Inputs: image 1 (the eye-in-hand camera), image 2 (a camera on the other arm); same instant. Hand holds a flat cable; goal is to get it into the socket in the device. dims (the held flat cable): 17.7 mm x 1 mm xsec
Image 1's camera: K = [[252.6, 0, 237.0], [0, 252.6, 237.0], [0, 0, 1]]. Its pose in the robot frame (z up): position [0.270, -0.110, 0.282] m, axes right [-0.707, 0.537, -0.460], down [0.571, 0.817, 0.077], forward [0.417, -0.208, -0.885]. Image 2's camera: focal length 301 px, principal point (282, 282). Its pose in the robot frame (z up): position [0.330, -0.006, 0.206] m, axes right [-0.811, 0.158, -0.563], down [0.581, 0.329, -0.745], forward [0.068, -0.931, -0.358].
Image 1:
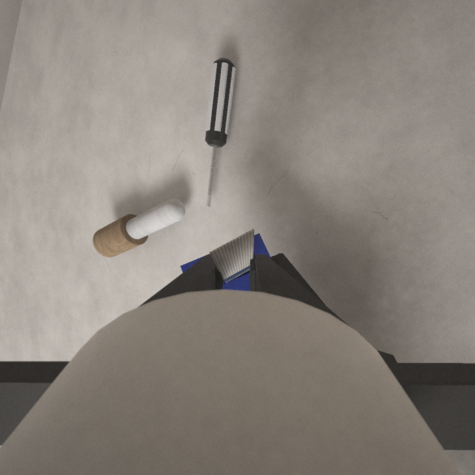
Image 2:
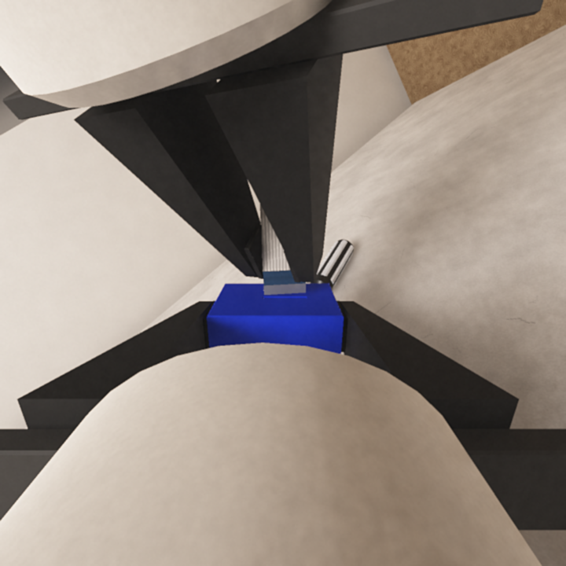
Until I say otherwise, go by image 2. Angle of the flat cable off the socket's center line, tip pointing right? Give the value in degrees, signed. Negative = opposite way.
2
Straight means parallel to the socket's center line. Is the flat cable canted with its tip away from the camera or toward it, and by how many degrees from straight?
Tip toward the camera, 6°
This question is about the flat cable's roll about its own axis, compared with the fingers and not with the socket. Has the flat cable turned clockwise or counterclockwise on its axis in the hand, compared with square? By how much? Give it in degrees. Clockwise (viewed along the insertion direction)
counterclockwise, 29°
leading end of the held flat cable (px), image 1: (239, 274)
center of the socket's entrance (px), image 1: (238, 275)
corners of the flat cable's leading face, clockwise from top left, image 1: (224, 281), (252, 266), (252, 268), (225, 283)
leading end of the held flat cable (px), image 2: (285, 293)
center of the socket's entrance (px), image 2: (284, 297)
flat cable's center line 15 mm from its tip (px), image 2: (283, 258)
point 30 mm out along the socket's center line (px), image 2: (285, 226)
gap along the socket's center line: 1.7 mm
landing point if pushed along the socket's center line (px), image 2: (285, 297)
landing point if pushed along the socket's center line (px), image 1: (238, 275)
